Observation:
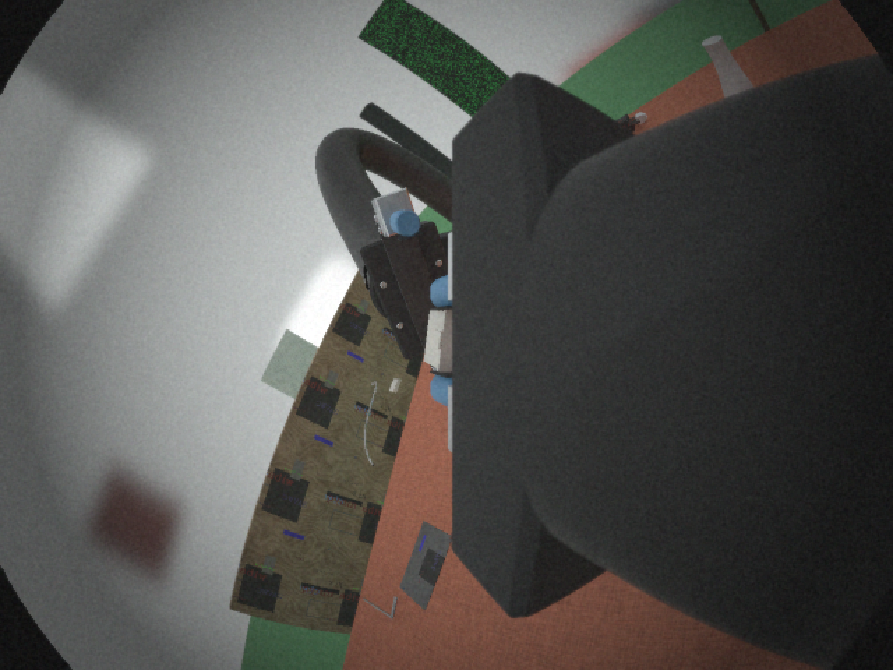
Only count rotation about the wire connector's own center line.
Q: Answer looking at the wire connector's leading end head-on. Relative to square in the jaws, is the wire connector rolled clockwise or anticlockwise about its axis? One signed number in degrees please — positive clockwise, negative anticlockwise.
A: -6

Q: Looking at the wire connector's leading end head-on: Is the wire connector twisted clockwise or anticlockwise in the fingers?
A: Anticlockwise

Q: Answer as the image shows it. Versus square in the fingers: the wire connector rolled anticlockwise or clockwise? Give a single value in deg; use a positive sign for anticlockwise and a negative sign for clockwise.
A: -6
